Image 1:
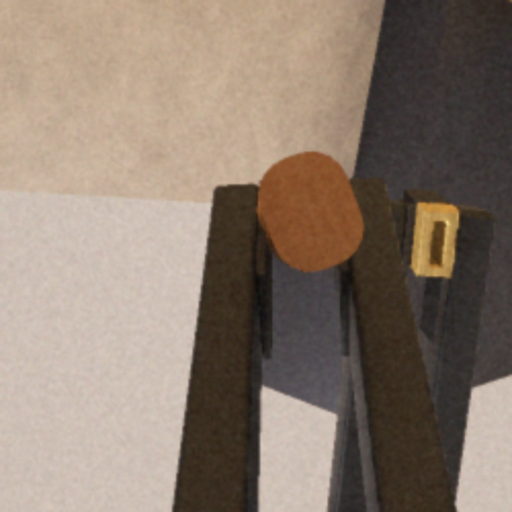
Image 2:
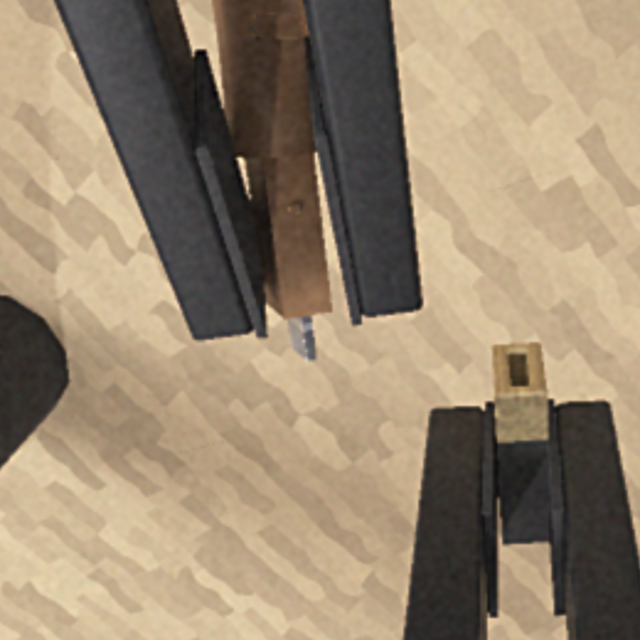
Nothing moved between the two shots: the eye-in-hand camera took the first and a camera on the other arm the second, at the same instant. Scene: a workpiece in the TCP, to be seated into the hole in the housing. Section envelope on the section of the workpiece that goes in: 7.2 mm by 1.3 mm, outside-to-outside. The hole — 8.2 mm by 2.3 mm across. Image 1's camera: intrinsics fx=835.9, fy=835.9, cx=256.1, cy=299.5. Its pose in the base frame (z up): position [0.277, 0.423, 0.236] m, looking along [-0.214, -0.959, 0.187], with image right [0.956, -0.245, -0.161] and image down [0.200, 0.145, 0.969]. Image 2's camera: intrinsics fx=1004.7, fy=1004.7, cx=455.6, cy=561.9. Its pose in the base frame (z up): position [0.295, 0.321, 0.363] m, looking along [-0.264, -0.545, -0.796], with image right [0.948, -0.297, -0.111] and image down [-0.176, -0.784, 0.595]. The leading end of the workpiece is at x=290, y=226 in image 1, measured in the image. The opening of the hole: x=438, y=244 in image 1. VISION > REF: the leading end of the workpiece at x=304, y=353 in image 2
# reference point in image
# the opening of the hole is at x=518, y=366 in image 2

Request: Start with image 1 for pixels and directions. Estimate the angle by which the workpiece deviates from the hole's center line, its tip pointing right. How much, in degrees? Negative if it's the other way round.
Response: -1
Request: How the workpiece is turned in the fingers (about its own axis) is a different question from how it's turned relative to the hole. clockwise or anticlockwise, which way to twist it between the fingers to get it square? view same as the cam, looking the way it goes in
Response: clockwise
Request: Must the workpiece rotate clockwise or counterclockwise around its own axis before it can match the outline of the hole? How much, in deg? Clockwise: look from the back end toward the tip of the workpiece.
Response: Clockwise, 24°
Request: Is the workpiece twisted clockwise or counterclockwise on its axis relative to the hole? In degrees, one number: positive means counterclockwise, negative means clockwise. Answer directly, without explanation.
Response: 24
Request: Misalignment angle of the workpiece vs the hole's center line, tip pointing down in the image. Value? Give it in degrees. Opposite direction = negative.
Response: 13
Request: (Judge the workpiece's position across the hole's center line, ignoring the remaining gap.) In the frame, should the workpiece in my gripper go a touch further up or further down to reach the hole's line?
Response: down
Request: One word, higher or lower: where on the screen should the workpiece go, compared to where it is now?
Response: lower
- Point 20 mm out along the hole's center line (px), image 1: x=462, y=271
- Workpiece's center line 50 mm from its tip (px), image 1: x=309, y=212
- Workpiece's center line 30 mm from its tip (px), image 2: x=269, y=90
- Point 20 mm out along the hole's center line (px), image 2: x=513, y=209
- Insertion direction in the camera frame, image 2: [0.07, 0.74, 0.67]
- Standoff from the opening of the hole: 2.4 mm
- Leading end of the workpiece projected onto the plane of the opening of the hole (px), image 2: x=307, y=370
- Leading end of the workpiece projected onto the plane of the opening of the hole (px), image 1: x=290, y=223
